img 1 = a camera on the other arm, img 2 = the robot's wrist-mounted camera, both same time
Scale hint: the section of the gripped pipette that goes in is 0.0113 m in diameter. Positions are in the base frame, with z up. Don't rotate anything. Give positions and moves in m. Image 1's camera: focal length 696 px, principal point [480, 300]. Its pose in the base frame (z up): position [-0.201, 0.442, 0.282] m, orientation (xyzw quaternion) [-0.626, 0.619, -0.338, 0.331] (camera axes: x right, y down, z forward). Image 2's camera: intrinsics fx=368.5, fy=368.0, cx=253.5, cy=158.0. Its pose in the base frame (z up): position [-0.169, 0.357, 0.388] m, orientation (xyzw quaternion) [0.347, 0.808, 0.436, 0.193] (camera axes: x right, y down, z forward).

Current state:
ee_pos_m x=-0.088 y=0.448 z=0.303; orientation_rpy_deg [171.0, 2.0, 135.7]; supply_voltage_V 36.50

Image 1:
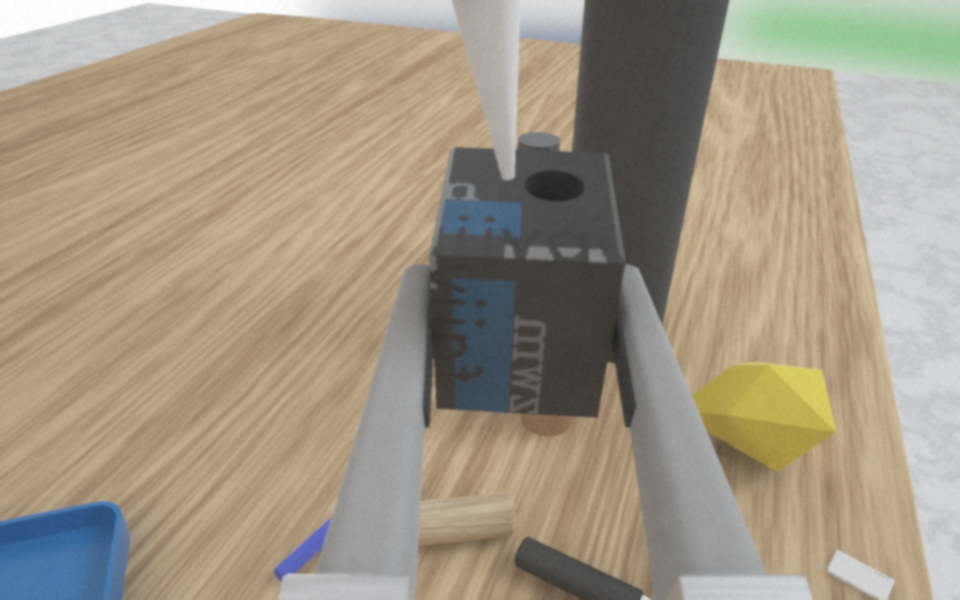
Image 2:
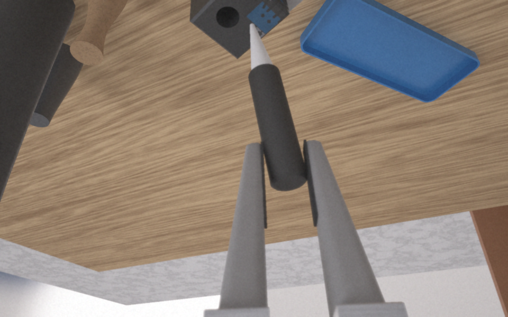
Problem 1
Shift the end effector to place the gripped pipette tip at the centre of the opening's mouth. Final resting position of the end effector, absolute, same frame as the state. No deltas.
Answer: x=-0.080 y=0.438 z=0.298
